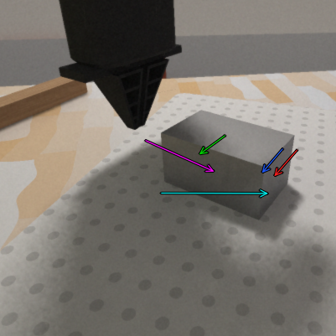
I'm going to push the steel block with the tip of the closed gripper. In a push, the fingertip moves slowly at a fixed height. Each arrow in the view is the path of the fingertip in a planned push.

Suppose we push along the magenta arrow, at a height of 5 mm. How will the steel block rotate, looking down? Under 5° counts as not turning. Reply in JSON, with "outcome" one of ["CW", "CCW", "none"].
{"outcome": "none"}
